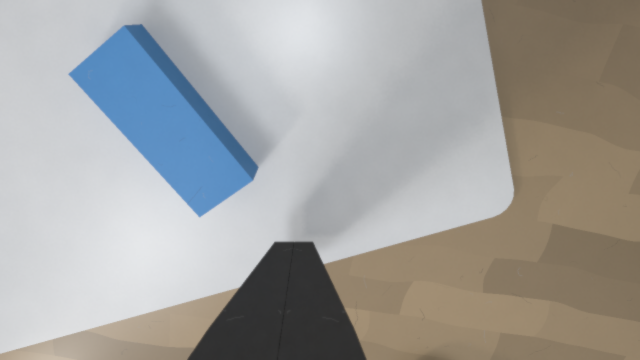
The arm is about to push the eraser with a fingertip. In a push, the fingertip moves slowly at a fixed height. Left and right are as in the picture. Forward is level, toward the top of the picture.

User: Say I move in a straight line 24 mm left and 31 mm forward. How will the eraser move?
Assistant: It slides along with almost no turn.

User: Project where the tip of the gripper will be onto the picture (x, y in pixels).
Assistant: [222, 176]
